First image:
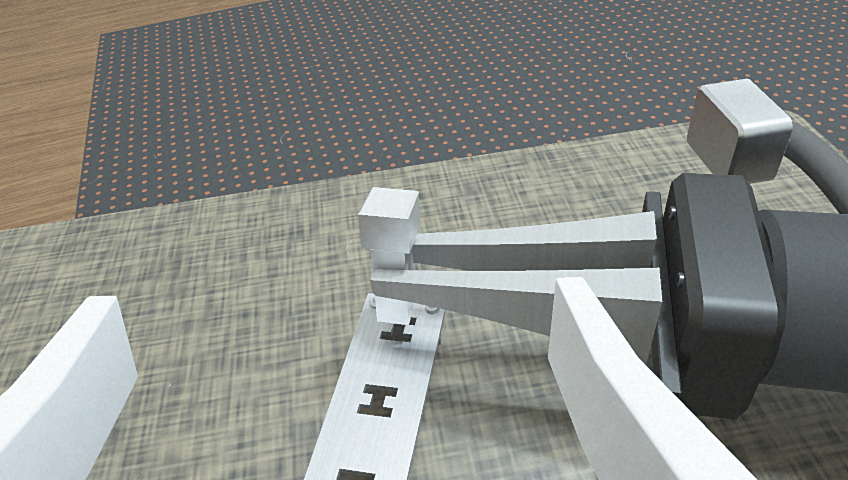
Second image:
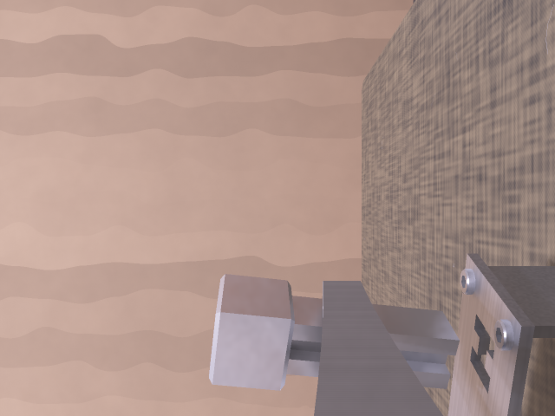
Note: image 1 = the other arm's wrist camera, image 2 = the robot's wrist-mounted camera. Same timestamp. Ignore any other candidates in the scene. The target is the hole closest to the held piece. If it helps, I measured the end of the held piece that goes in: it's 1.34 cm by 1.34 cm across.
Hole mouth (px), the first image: (398, 328)
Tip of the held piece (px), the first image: (396, 312)
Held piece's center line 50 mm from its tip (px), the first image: (389, 214)
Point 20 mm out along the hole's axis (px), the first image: (393, 297)
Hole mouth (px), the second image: (481, 352)
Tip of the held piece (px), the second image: (444, 348)
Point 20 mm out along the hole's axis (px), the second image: (400, 352)
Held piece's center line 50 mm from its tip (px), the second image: (240, 329)
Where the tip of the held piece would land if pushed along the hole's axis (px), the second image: (482, 348)
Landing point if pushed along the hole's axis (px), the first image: (398, 326)
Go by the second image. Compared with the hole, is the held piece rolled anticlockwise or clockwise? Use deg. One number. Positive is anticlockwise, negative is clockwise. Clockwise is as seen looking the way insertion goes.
0
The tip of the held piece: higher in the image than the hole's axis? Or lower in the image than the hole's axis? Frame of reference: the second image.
Higher
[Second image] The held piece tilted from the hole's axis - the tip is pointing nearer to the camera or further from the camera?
Further
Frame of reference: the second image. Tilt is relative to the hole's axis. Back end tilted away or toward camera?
toward
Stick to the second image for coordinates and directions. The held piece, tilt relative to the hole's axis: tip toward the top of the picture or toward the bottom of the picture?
Down
